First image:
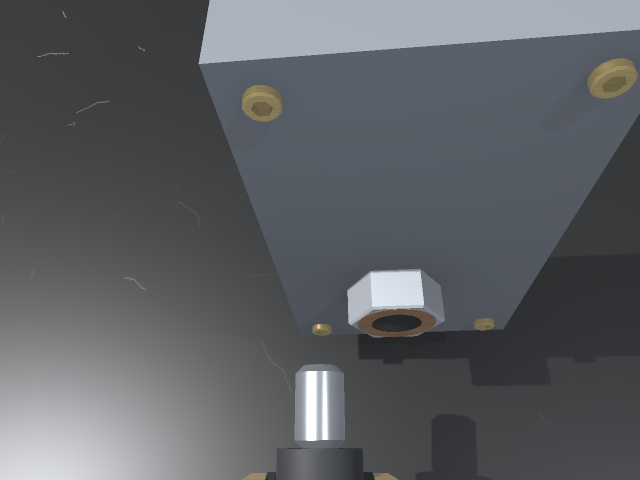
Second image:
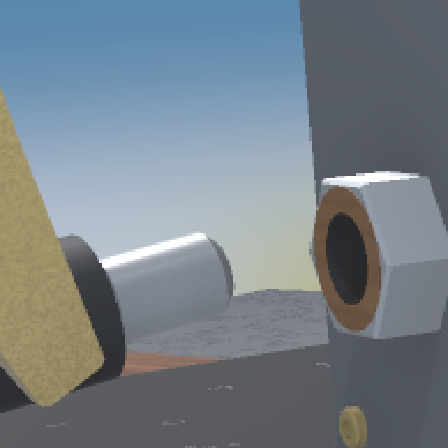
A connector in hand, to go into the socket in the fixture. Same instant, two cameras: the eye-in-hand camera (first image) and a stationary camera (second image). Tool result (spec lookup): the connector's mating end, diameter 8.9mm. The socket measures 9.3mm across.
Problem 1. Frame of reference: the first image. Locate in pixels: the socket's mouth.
(396, 323)

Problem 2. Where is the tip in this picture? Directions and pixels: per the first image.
(319, 366)

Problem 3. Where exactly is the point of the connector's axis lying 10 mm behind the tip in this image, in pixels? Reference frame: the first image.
(319, 424)

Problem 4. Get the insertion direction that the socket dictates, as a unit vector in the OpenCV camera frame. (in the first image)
[0.00, -0.87, 0.50]

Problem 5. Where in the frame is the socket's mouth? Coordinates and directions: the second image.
(346, 259)

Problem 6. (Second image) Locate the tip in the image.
(220, 269)

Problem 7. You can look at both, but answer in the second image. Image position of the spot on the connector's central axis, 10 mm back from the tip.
(129, 296)

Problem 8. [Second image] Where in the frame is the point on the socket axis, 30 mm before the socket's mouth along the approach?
(57, 298)

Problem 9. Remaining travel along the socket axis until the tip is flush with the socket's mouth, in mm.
7.3 mm

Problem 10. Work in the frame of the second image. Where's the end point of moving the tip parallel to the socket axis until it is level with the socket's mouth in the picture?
(285, 261)

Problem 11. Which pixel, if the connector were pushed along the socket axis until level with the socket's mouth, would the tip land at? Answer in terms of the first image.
(319, 328)

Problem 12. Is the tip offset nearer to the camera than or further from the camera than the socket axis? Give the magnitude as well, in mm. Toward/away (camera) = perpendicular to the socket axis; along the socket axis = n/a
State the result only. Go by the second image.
14.7 mm further

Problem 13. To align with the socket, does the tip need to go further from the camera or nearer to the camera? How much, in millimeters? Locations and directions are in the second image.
14.7 mm nearer

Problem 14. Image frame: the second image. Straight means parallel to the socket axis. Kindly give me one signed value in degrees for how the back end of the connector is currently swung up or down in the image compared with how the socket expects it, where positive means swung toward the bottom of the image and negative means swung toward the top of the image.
+8°

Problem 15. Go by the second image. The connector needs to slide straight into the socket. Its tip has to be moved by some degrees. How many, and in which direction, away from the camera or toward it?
2 degrees, away from the camera.
